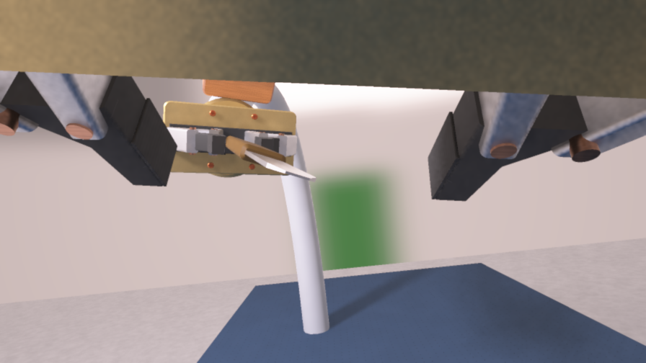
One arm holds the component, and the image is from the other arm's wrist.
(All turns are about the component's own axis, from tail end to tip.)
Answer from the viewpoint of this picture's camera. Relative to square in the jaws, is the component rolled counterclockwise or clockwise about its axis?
clockwise
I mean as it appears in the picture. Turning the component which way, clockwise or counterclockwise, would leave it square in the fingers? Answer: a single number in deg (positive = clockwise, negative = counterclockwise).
-15
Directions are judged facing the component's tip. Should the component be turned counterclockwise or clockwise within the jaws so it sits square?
counterclockwise
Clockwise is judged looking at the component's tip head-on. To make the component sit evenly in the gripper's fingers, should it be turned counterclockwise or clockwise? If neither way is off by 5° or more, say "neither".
counterclockwise
